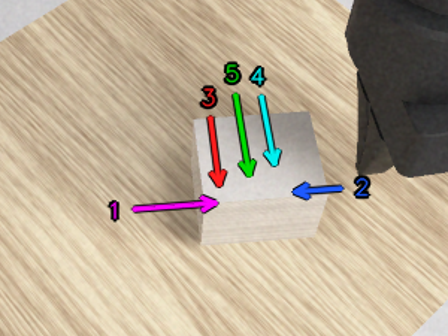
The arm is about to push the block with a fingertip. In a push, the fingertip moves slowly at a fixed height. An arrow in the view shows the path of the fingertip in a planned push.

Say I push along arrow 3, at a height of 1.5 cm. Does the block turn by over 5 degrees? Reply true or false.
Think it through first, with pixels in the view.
The push goes from (210, 118) to (219, 184).
In the view, it goes mostly down.
The center of mass is at (254, 179). Projected to the push's height, it's at (252, 189).
The push's line passes left of the center of mass.
Pushing down, left of the center of mass, turns it counterclockwise.
Answer: true
